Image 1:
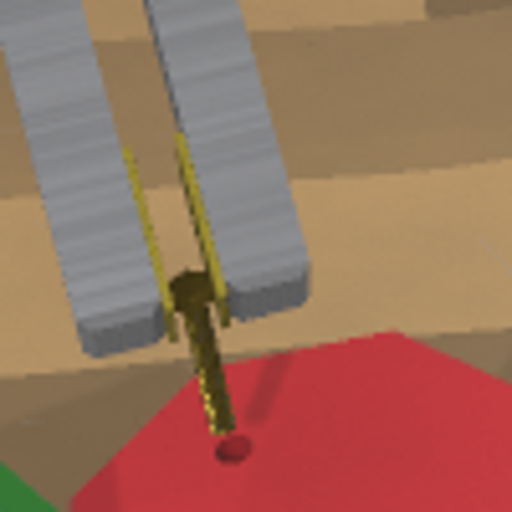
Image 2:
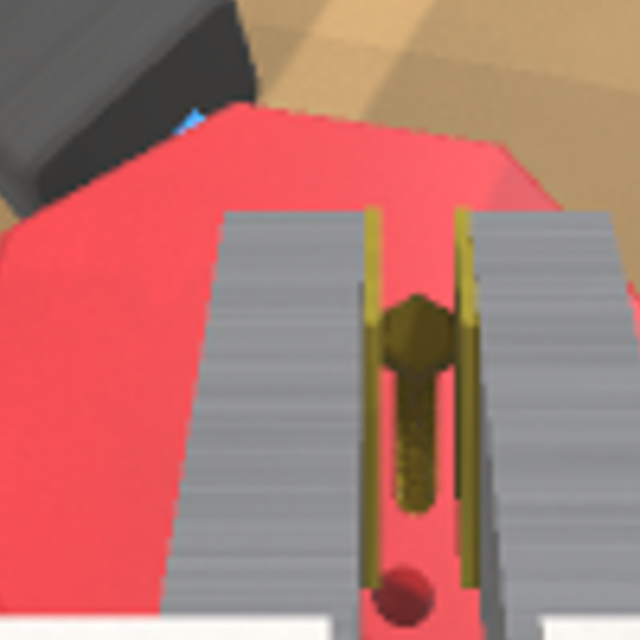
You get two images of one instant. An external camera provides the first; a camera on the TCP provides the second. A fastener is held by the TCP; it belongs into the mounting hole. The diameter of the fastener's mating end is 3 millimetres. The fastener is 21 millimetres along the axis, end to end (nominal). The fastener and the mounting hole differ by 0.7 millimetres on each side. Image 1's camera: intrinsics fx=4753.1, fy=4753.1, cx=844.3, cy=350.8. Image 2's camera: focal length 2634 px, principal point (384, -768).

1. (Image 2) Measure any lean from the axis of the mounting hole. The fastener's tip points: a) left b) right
b
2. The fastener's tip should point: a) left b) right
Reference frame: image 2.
a
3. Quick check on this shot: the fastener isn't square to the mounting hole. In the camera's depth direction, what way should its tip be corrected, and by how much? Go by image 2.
Toward the camera, 4°
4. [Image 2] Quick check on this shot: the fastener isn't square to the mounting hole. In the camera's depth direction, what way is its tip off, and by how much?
Away from the camera, 4°
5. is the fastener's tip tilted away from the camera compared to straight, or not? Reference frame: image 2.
yes
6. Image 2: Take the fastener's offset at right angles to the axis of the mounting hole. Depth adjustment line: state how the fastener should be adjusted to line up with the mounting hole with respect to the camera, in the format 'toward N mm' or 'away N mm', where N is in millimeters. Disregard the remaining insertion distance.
toward 3.1 mm
